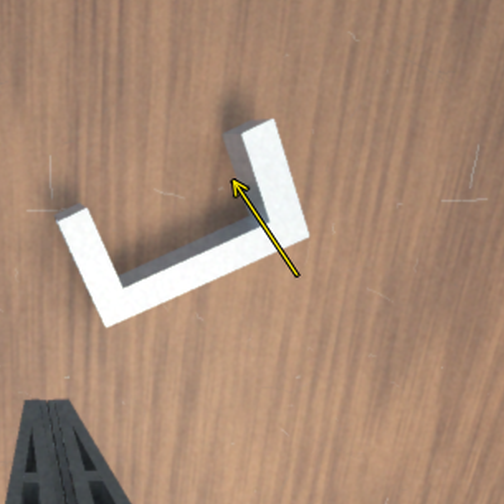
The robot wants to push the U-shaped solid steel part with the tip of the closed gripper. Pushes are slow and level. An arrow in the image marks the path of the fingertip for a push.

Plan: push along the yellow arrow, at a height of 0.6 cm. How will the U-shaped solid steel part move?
It slides, and turns counterclockwise by about 30° (seen from above).

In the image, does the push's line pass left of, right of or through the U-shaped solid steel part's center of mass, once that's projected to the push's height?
Right of it

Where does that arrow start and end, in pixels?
From (297, 275) to (233, 181)
